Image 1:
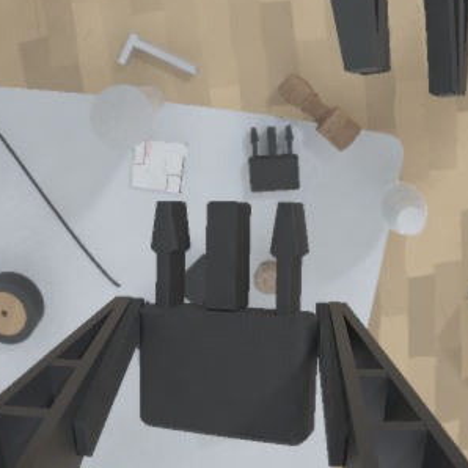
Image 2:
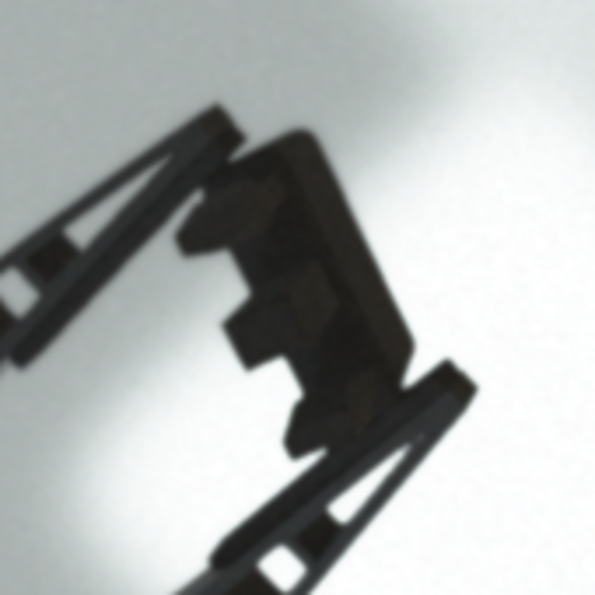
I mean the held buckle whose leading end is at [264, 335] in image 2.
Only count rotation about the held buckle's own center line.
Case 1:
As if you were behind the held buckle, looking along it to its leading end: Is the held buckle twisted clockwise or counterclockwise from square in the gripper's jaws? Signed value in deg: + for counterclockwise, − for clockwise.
17
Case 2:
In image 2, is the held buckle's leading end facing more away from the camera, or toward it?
Toward
